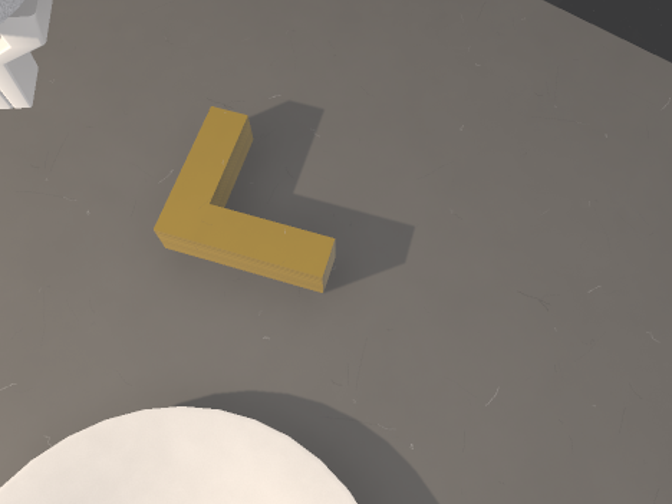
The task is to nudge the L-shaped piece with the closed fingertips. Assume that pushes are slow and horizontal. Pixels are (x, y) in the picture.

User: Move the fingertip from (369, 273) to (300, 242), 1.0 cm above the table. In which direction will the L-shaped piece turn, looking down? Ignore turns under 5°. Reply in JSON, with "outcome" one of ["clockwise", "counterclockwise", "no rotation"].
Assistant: {"outcome": "no rotation"}
